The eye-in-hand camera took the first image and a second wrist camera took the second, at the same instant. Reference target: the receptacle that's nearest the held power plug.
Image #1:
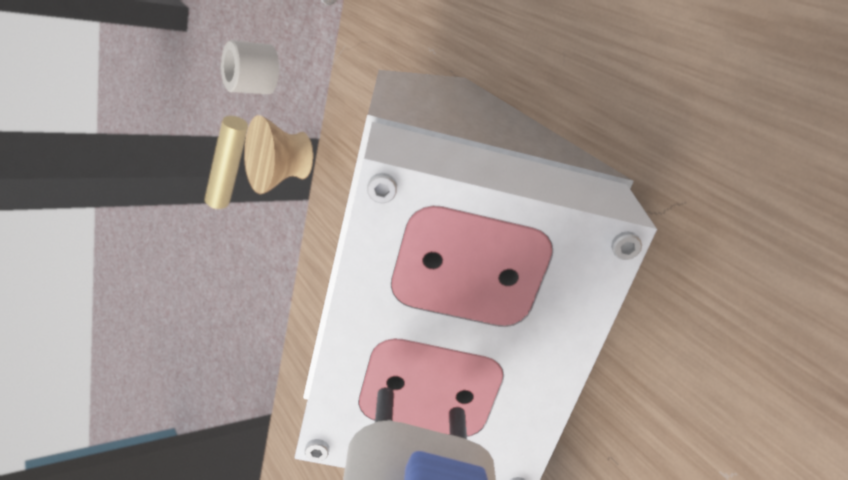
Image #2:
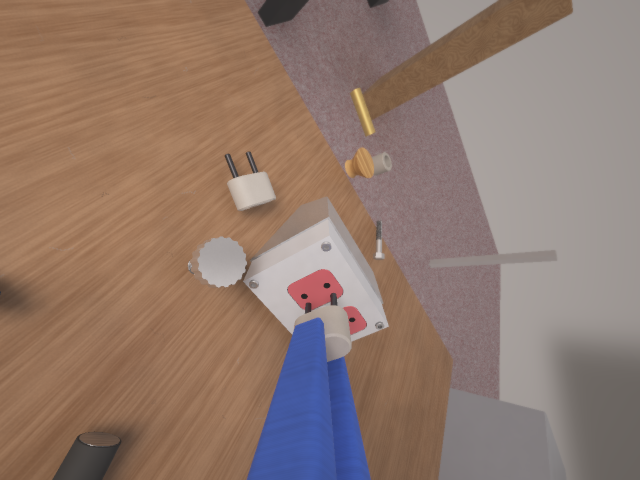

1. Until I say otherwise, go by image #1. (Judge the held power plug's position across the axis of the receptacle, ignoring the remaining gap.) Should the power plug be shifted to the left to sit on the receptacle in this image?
No
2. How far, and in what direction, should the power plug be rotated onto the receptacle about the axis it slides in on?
5 degrees counterclockwise
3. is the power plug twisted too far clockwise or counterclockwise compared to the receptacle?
clockwise
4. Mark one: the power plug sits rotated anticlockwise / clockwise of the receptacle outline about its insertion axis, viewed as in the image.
clockwise
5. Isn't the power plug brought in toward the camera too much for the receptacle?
Yes
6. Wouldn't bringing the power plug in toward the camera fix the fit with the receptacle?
No
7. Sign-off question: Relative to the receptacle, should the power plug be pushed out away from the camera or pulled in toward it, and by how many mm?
Out away from the camera, 3.1 mm
